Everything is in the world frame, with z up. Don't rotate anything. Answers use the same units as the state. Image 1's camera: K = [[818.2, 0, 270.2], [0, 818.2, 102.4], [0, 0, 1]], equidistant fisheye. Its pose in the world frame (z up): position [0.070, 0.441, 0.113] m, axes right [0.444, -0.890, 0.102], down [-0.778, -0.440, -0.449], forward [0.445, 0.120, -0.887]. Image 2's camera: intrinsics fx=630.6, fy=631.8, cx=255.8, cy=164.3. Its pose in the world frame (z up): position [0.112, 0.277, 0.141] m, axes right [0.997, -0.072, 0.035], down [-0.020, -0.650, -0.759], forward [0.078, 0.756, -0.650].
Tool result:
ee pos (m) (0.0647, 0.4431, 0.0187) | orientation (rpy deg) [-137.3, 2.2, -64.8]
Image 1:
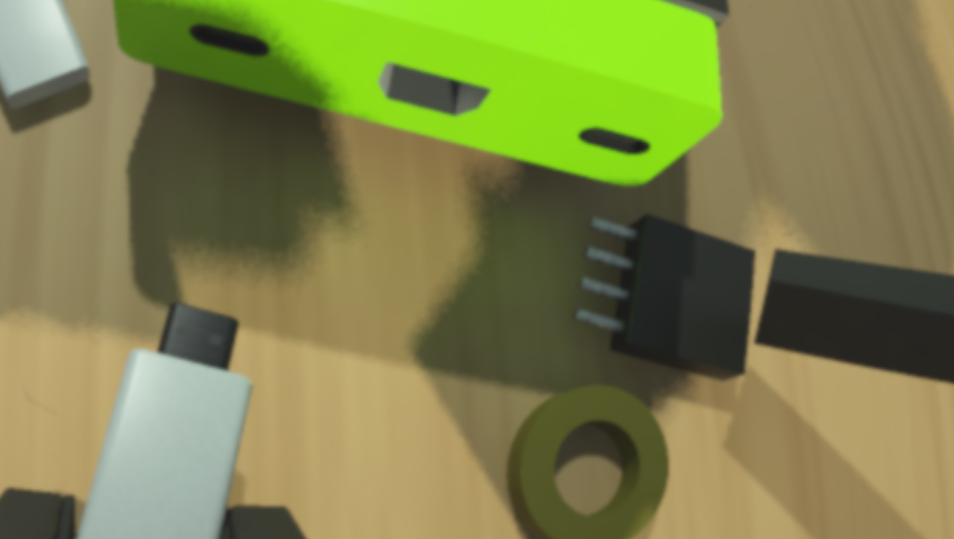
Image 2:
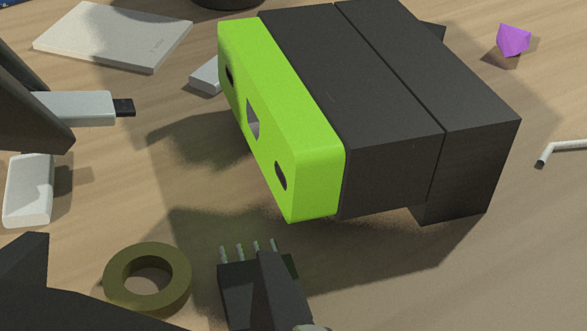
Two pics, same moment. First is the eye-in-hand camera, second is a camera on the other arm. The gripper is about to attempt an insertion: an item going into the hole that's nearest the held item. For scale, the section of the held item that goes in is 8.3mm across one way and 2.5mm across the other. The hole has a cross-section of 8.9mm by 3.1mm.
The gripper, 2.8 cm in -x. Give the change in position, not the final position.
(-0.0280, 0.0000, 0.0000)
